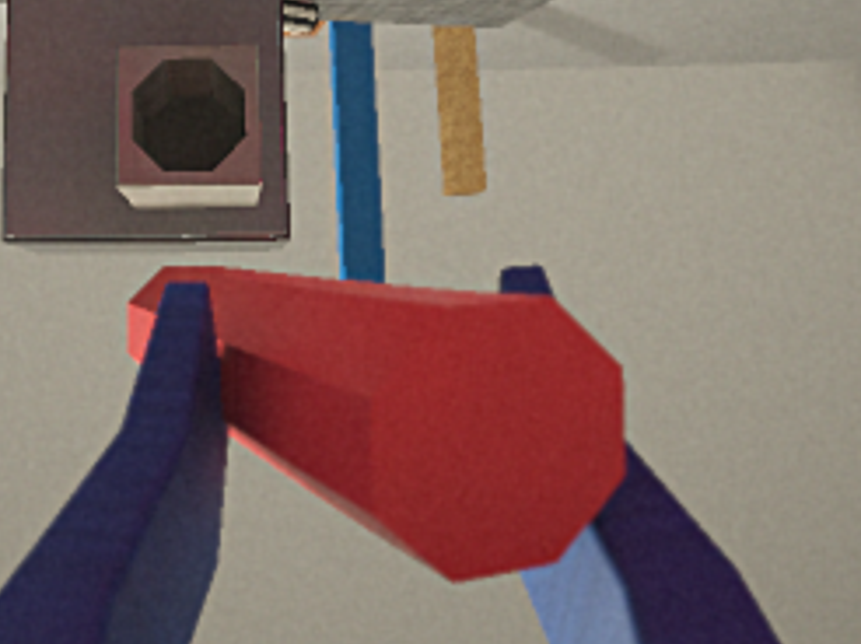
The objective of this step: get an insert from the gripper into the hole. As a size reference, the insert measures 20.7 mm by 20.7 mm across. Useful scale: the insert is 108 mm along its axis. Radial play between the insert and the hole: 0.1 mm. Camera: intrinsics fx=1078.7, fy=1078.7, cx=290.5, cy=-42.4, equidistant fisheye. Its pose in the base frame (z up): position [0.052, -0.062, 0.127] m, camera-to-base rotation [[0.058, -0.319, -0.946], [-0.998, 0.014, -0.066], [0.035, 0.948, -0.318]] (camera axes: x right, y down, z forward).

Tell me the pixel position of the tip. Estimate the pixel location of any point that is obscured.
(189, 327)
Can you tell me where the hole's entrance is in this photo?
(187, 114)
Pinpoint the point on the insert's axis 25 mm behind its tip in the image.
(225, 341)
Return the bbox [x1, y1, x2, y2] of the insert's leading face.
[127, 265, 250, 388]
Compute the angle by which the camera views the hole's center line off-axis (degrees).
11
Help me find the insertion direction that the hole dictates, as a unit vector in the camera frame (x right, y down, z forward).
[-0.06, 0.32, 0.95]
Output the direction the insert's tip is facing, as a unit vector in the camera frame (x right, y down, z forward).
[-0.30, 0.24, 0.92]
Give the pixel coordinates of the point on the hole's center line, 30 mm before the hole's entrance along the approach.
(181, 79)
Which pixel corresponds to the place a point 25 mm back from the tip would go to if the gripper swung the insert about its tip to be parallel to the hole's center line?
(183, 329)
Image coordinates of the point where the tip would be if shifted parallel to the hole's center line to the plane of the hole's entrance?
(191, 325)
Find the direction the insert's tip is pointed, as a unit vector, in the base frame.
[-0.97, 0.24, -0.07]
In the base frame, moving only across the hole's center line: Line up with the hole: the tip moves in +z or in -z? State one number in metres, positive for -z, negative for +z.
0.0385
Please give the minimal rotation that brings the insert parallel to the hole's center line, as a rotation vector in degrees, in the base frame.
[0, 4, 14]
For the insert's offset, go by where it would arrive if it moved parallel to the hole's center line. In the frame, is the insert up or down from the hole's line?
It's down from the line in the frame.
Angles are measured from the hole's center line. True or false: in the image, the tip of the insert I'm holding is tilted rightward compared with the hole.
False
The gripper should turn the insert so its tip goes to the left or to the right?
So the tip goes to the right.
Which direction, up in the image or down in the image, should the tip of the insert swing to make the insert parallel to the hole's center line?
Down
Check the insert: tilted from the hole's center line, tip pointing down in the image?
No
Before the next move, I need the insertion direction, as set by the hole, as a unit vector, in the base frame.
[-1.00, 0.00, 0.00]
